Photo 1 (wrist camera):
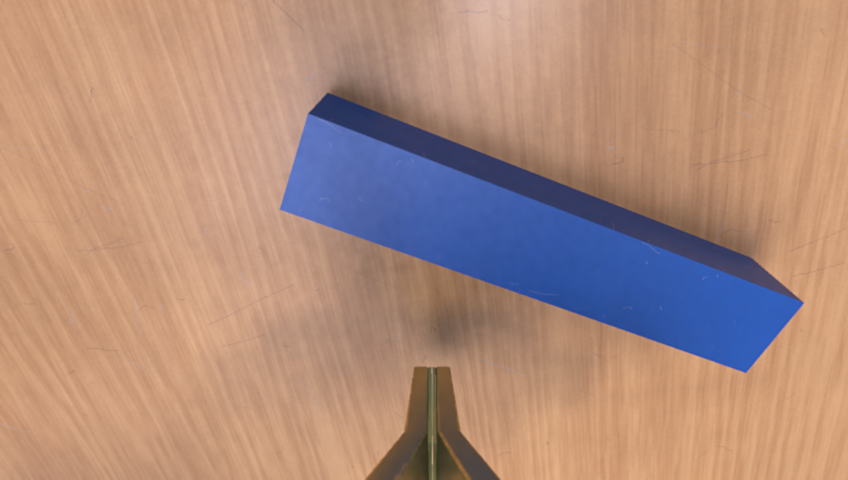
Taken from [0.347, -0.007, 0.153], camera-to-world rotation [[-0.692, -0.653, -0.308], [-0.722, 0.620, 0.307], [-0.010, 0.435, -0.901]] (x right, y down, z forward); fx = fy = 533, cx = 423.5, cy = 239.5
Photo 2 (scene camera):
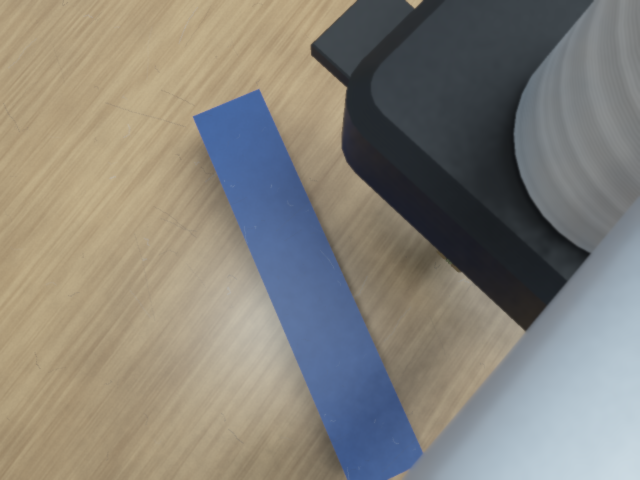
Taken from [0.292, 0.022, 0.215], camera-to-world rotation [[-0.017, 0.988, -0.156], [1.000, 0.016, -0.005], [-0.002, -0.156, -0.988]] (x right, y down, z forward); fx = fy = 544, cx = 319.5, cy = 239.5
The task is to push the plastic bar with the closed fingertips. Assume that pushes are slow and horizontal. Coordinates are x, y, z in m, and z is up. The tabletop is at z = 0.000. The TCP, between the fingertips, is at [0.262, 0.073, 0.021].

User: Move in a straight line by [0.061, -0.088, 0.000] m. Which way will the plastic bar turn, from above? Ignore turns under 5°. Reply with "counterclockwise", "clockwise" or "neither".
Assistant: clockwise
